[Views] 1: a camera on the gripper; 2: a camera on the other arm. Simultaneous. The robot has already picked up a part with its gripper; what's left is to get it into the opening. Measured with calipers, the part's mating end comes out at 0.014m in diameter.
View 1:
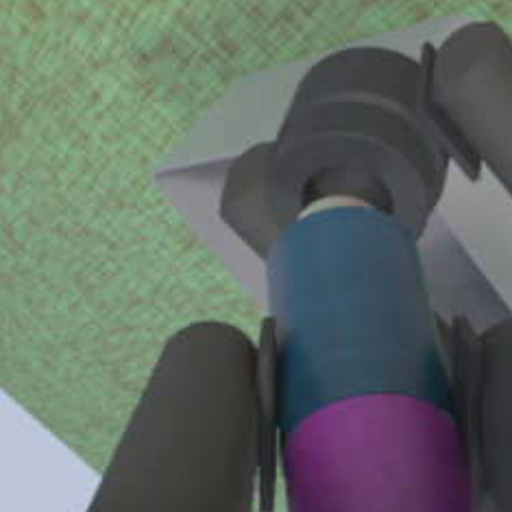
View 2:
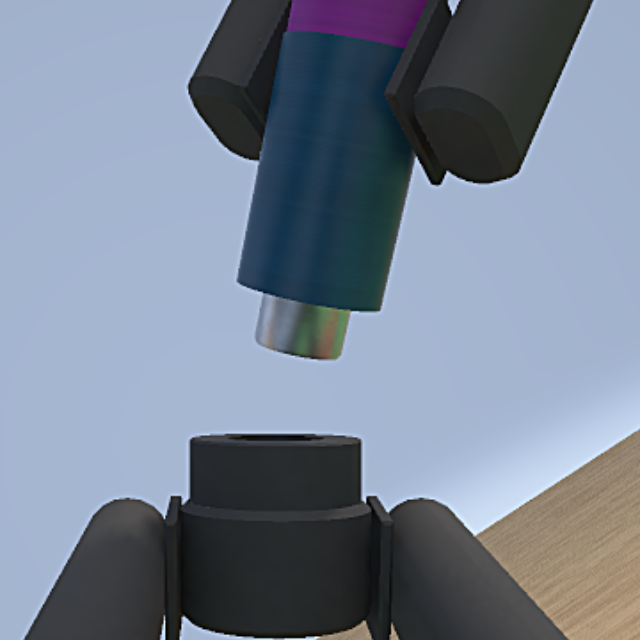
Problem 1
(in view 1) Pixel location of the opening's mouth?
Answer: [347, 203]
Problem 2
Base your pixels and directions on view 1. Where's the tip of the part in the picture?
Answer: [337, 230]
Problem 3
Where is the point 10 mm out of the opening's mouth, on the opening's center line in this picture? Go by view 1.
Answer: [336, 239]
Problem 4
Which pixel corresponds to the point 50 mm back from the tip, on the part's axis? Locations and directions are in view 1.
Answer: [376, 486]
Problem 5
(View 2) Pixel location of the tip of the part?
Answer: [297, 349]
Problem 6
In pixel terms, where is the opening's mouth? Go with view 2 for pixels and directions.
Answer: [275, 438]
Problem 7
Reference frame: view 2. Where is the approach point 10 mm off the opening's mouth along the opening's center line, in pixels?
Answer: [276, 373]
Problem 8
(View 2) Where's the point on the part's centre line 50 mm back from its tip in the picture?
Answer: [367, 13]
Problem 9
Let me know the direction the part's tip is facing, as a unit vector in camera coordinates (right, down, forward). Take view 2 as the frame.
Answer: [-0.19, 0.95, 0.27]
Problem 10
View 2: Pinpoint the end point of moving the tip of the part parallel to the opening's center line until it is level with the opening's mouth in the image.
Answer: [296, 436]
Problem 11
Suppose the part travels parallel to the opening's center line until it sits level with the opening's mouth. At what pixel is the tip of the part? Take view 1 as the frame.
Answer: [353, 181]
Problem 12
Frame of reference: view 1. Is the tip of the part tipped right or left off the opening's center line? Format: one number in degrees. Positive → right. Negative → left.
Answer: -15.9
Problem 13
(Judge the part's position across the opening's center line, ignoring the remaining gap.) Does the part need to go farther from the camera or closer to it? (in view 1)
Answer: Farther from the camera, by 4.6 mm.
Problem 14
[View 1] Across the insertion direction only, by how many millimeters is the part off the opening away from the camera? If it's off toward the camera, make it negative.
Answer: -4.6 mm
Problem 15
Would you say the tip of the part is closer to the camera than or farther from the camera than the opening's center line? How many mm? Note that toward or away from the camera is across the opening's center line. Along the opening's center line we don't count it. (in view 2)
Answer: farther, 3.2 mm
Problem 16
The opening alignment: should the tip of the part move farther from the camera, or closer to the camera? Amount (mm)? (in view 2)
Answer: closer, 3.2 mm
